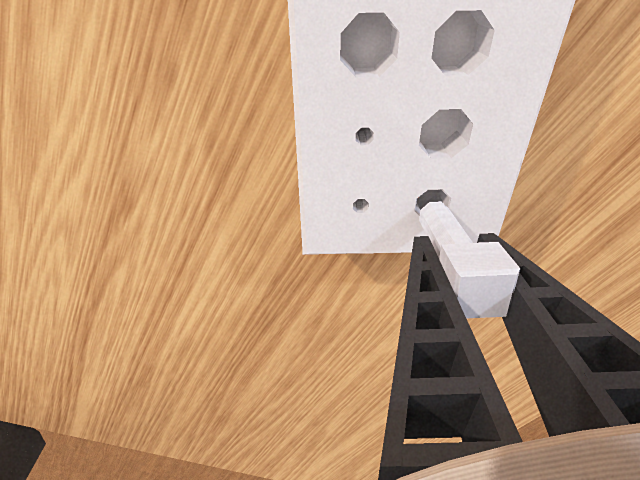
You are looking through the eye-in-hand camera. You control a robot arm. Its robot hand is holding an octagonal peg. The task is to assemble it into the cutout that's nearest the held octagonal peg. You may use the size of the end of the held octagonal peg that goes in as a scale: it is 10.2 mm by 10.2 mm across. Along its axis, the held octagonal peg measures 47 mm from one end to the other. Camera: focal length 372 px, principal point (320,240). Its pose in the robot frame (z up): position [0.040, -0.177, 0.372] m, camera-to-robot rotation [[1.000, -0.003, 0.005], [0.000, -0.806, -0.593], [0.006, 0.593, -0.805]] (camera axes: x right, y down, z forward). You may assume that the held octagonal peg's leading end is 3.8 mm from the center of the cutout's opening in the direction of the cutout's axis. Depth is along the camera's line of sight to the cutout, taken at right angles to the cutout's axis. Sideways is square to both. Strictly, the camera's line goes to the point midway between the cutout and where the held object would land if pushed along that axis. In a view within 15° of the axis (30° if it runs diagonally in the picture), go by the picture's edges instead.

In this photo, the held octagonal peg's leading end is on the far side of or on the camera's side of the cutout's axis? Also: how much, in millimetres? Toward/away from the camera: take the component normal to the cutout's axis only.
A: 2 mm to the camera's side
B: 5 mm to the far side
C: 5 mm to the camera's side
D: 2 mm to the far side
D

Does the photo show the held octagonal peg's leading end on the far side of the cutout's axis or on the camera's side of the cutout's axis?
Far side

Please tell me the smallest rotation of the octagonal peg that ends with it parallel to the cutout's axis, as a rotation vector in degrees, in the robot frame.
[6, 0, 0]

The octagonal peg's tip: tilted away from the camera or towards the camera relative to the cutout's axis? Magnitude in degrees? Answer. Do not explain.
Away, 5°

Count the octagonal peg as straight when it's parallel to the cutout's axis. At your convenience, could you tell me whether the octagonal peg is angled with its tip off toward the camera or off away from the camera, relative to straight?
Away

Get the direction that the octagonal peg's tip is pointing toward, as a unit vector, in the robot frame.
[0.00, -0.11, -0.99]

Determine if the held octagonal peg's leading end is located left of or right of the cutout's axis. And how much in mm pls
Left, 1 mm

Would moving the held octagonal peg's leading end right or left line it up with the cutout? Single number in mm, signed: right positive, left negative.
1

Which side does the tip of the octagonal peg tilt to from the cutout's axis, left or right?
Left

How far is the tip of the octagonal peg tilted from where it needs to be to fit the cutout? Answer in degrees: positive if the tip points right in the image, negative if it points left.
-3°

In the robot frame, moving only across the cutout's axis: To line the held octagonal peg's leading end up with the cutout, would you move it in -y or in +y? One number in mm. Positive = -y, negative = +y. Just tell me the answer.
-2

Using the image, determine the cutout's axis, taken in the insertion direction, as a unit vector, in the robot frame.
[0.00, 0.00, -1.00]

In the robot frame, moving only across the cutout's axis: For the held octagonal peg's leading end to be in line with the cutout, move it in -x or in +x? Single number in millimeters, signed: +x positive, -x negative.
0

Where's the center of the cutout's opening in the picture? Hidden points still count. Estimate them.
(432,204)

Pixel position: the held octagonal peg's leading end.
(433,214)

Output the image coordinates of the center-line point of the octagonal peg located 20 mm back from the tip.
(451,242)

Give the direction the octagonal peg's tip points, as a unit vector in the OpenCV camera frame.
[-0.01, -0.50, 0.87]

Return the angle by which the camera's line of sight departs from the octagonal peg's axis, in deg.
31°

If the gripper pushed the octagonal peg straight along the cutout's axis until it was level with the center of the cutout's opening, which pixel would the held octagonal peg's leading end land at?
(431,209)

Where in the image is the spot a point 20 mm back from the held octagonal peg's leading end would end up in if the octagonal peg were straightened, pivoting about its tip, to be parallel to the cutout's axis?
(449,248)

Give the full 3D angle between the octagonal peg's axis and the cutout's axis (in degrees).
6°
